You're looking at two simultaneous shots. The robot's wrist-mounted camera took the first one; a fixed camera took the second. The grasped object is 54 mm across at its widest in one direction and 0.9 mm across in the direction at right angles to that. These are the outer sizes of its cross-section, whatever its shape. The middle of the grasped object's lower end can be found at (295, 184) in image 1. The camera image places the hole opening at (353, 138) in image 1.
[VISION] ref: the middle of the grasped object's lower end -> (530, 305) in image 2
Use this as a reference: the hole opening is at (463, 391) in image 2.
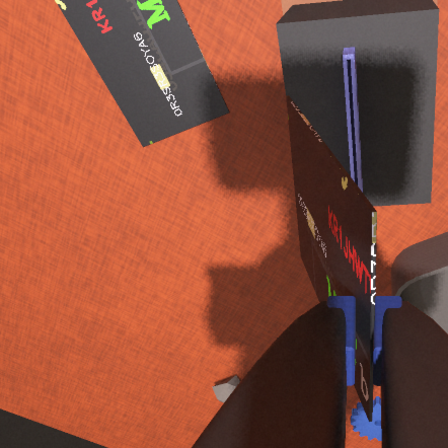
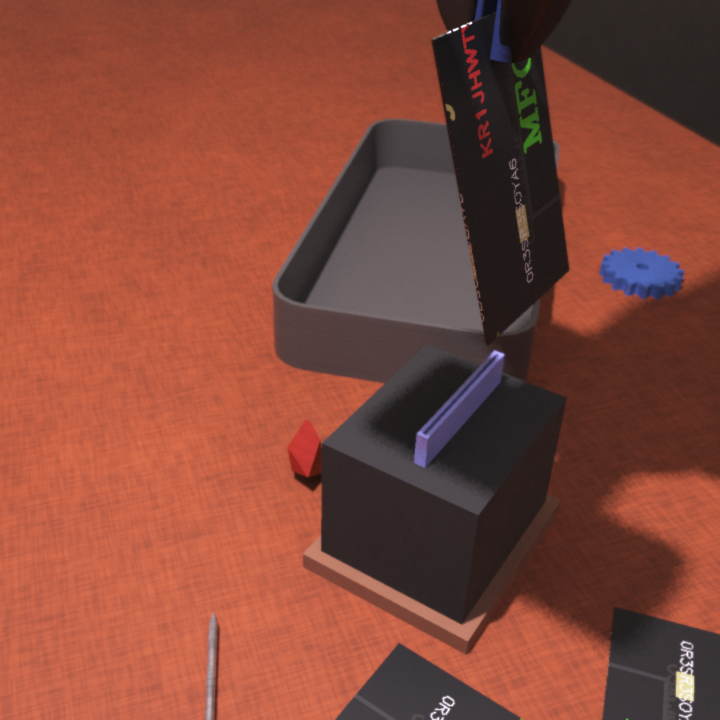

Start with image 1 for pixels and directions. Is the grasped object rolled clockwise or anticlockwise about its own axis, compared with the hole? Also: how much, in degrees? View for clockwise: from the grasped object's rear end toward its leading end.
3° clockwise
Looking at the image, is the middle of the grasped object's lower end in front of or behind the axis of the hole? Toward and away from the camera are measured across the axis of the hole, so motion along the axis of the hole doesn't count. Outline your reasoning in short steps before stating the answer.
Image 1: leading end at (295, 184), hole at (353, 138)
Image 2: leading end at (530, 305), hole at (463, 391)
Let g be the gap along the axis, d the offset away from image 1's camera, and s the offset to the right in image 1
s ≈ -17.9 mm
In image 1 it looks 15.4 mm out along the axis: 0.3 g + 0.94 d + 0.13 s = 15.4
In image 2 it looks 28.8 mm out along the axis: 0.8 g + 0.47 d + 0.38 s = 28.8
Solving: g = 41.1 mm, d = 5.7 mm
Answer: behind
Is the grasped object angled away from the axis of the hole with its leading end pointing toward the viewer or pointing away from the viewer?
away
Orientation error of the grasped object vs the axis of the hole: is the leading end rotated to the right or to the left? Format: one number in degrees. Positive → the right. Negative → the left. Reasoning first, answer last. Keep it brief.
Leading end at (295, 184)
50 mm back along its center line: (331, 254)
If it were straight, that would be at (274, 261)
The difference has a component of 55.2 px to the right
At about 3.84 px/mm, that's 55.2 / 3.84 = 14.4 mm
Its rear end leans asin(14.4 / 50) = 17° that way, so its leading end points to the left
Answer: -17
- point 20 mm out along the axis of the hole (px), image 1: (352, 156)
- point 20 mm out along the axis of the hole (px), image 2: (469, 343)
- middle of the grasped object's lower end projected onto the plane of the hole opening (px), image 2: (513, 410)
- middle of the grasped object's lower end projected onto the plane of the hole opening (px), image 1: (306, 142)
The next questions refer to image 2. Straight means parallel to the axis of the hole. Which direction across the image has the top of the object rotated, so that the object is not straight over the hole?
Left
